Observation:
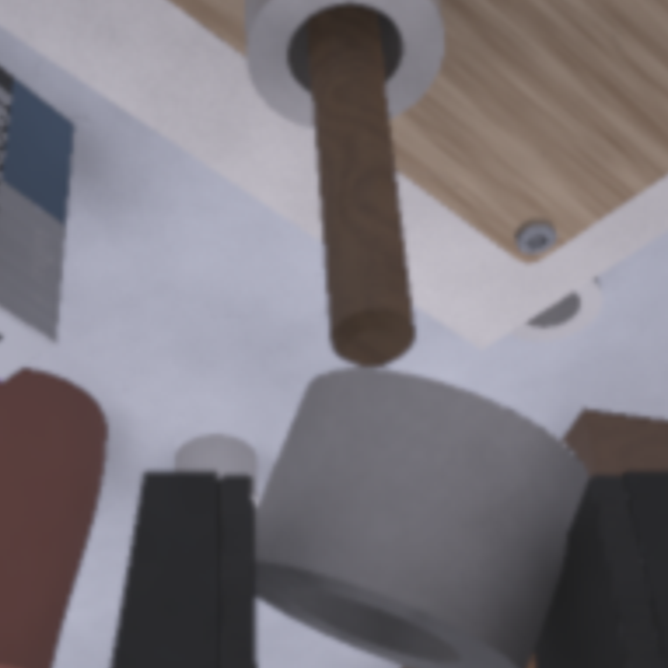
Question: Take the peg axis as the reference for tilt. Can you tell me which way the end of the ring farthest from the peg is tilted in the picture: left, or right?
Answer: Left
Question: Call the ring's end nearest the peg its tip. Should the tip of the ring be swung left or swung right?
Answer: It should be swung left.
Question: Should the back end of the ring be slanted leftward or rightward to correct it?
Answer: It should be slanted rightward.
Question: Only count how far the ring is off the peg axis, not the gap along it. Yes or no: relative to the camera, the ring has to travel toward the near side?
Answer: No
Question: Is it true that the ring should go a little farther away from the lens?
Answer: Yes
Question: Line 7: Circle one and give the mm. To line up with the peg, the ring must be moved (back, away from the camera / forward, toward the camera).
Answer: Back, away from the camera, 15 mm
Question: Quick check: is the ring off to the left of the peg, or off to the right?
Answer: It's off to the right.
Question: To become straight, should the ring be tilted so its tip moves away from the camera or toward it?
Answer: It should be tilted so its tip moves away from the camera.
